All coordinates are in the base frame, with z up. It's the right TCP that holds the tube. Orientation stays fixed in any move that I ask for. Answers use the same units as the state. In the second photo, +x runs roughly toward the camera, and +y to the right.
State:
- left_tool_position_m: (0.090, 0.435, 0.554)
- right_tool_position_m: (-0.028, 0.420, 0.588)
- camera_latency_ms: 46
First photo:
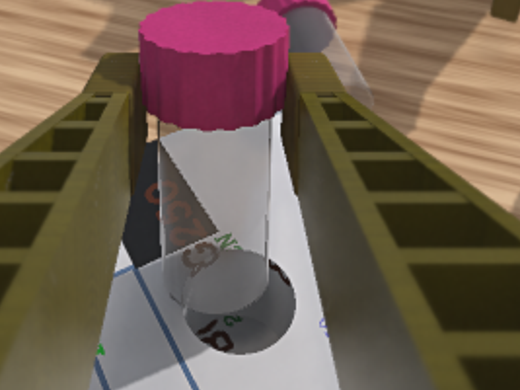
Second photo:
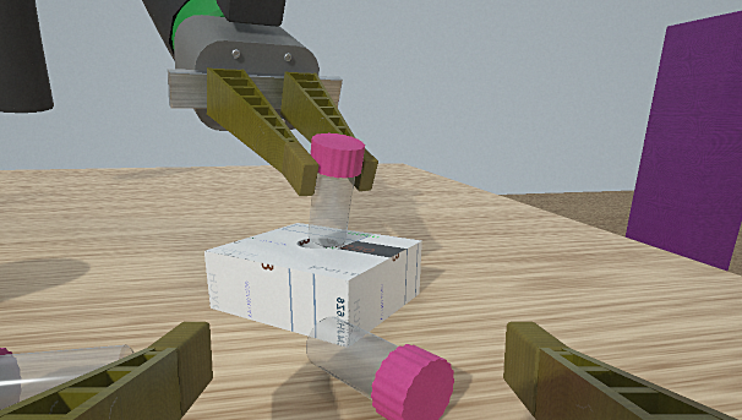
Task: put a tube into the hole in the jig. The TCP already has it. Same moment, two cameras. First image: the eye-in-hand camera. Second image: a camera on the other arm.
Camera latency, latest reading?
46 ms
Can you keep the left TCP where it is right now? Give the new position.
(0.090, 0.435, 0.554)
